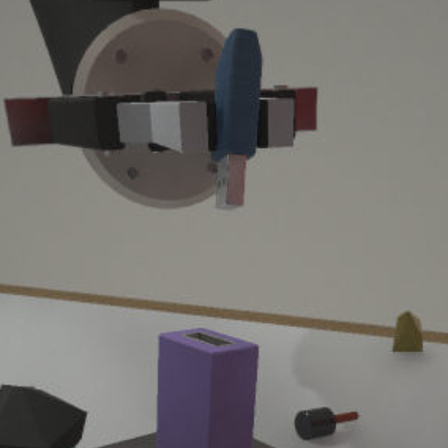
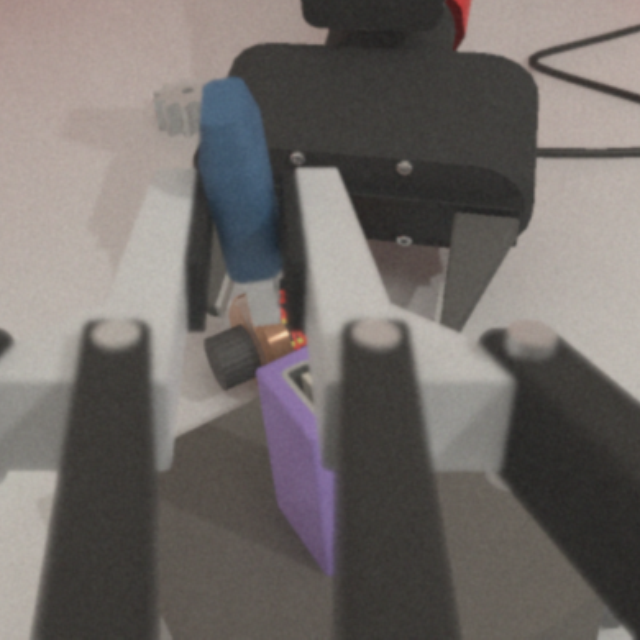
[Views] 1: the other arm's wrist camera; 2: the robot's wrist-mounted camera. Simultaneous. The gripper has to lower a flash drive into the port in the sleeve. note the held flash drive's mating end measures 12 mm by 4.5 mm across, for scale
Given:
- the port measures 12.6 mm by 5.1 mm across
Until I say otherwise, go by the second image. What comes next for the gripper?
Tilt the flash drive's top 2.9 deg right and 6.3 deg farther from the camera, pivoting on its tip. Roll it 28.7 deg counterclockwise, as seen from its top. Shift the flash drive 6.4 mm right and 9.5 mm farther from the camera. Then guide it straight in.

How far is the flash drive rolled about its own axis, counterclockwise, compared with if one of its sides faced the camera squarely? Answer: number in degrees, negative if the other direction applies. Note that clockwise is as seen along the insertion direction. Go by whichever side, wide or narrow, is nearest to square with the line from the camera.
-7.8
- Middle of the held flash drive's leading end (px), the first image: (228, 207)
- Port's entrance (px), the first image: (207, 339)
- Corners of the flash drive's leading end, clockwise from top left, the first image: (215, 208), (225, 204), (243, 206), (231, 210)
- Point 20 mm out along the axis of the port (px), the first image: (211, 256)
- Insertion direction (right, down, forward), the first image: [-0.06, 0.96, 0.26]
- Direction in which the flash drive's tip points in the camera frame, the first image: [-0.07, 0.99, 0.15]
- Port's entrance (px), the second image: (313, 387)
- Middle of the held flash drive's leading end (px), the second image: (266, 299)
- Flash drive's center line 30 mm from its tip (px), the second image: (234, 155)
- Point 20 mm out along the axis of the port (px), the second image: (304, 309)
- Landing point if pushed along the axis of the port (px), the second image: (285, 428)
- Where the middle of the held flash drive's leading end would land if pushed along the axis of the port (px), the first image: (222, 330)

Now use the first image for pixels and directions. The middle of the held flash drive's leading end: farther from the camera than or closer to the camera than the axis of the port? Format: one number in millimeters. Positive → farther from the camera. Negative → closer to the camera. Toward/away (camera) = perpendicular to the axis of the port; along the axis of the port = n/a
+10.9
